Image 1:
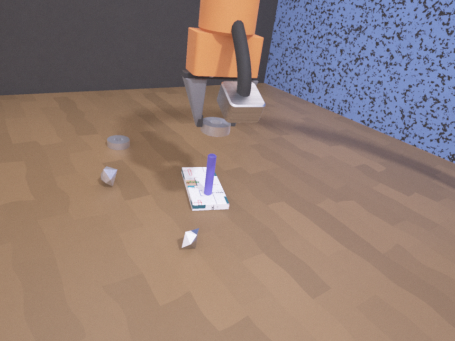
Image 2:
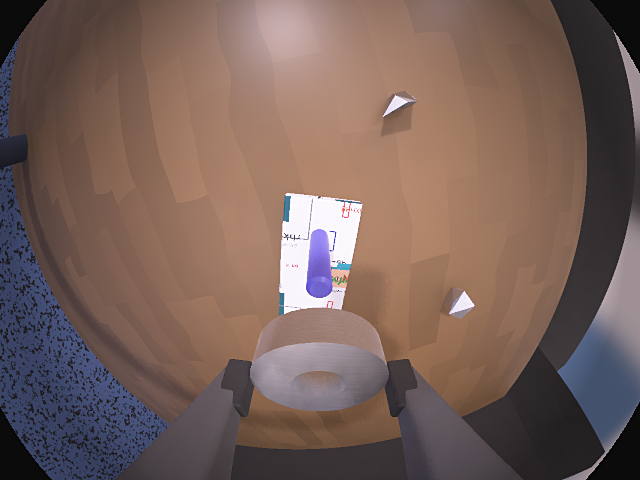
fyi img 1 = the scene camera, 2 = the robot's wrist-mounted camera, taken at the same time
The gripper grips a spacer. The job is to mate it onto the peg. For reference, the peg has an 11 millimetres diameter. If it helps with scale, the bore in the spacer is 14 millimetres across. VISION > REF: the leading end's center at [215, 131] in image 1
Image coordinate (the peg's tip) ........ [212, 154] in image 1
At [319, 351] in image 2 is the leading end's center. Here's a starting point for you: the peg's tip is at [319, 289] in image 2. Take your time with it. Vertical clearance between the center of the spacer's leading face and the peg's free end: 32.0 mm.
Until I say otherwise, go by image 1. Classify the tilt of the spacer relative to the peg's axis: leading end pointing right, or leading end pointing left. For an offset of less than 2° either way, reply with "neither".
neither
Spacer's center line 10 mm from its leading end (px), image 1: [216, 123]
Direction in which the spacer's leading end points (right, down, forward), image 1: [-0.13, 0.88, 0.45]
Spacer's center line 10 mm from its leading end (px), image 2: [319, 380]
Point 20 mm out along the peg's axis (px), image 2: [319, 324]
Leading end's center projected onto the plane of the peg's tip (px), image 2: [319, 289]
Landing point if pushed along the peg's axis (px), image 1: [212, 155]
